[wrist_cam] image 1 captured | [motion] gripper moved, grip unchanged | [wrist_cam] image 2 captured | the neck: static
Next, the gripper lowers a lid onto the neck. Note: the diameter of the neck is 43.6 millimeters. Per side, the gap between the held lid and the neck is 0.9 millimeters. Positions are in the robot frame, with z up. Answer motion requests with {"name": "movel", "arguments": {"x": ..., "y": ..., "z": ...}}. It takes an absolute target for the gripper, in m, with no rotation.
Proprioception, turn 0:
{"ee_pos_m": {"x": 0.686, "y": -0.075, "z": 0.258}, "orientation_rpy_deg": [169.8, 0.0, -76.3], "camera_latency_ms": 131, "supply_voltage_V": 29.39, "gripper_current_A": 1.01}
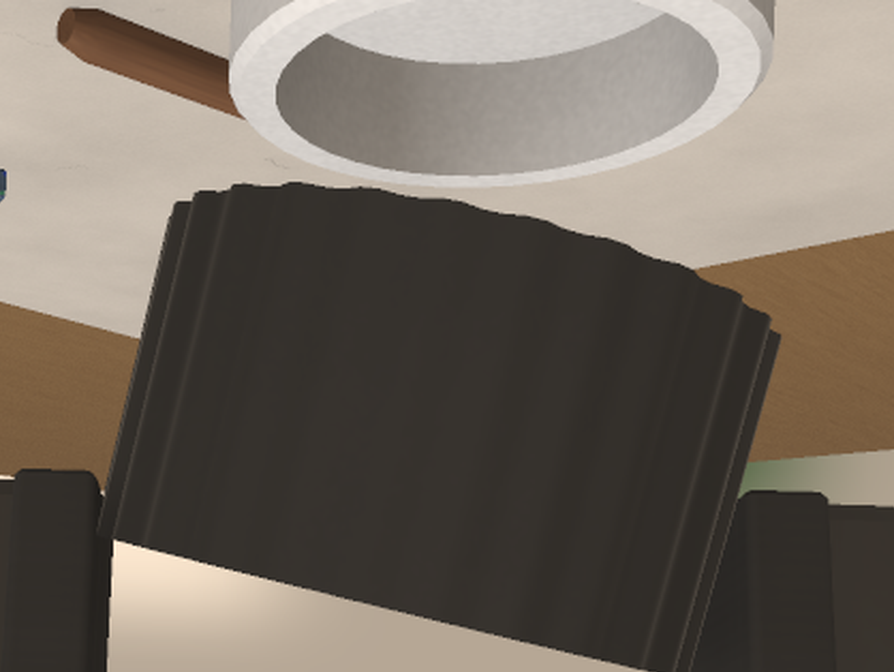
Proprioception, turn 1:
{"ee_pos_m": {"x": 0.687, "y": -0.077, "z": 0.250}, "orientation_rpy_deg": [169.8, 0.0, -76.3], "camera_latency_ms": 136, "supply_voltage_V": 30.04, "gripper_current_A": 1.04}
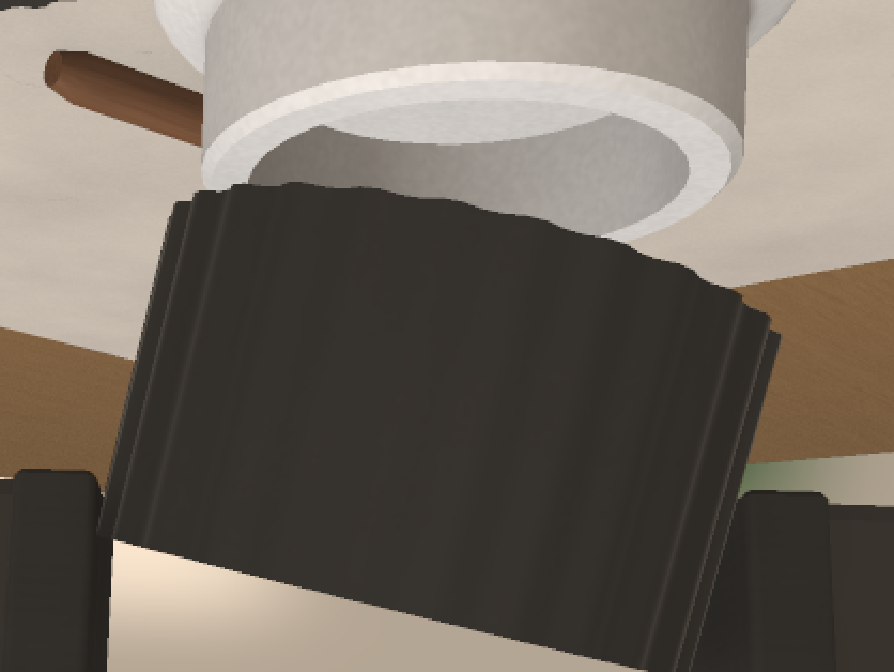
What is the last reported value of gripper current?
1.04 A

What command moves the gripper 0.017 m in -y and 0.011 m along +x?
{"name": "movel", "arguments": {"x": 0.698, "y": -0.094, "z": 0.250}}

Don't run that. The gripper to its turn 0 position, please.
{"name": "movel", "arguments": {"x": 0.686, "y": -0.075, "z": 0.258}}
